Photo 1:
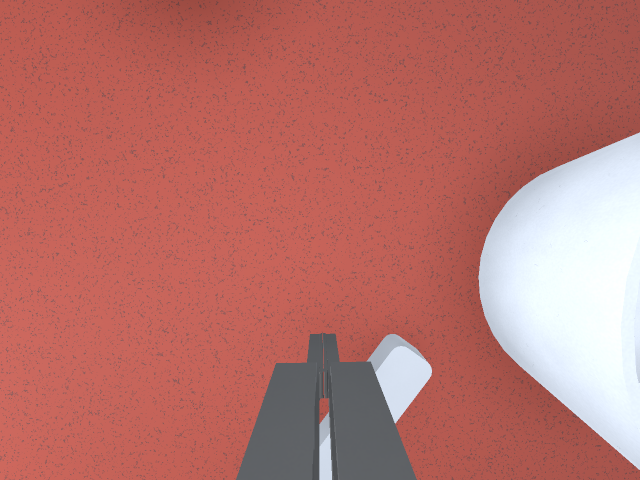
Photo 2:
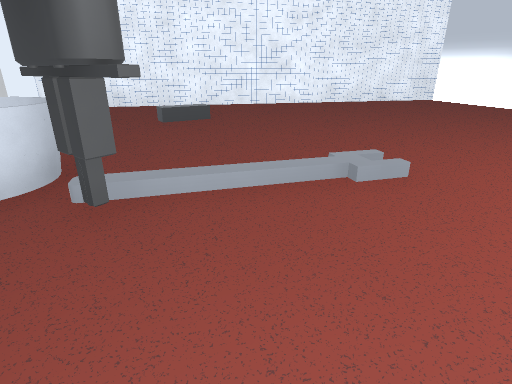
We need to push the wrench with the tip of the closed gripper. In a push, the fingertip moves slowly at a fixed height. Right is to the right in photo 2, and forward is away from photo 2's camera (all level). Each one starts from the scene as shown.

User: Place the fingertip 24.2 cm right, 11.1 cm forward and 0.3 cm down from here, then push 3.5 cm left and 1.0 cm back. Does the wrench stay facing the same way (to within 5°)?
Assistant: Yes.

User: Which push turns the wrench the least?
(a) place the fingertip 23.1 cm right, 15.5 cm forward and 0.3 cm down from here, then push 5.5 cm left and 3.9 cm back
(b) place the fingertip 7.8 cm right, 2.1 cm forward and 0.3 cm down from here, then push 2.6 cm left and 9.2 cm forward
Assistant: (a)

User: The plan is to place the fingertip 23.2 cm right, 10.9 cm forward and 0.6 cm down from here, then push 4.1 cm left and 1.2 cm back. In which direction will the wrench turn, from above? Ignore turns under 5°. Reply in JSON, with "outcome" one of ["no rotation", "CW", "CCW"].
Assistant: {"outcome": "no rotation"}

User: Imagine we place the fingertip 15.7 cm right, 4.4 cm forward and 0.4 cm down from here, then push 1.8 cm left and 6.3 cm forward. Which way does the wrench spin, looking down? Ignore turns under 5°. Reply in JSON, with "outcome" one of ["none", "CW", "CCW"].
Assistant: {"outcome": "CCW"}

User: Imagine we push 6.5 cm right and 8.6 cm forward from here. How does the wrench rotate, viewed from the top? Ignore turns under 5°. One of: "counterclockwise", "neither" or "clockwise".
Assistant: clockwise

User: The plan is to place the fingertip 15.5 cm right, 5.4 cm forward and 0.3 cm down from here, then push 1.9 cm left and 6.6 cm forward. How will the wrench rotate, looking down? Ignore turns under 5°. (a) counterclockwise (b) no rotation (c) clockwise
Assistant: a

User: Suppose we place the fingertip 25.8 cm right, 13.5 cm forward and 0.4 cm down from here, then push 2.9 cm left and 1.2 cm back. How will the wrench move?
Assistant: It slides along with almost no turn.

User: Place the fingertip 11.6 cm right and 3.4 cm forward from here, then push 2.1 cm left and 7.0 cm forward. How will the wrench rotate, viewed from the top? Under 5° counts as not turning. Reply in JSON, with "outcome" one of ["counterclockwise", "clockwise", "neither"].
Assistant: {"outcome": "clockwise"}

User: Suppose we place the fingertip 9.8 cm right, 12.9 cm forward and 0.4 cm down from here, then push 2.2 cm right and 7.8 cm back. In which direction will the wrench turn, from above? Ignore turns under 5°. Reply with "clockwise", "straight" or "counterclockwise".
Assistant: counterclockwise

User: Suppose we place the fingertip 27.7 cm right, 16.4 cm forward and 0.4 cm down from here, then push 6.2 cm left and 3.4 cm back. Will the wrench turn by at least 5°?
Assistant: No
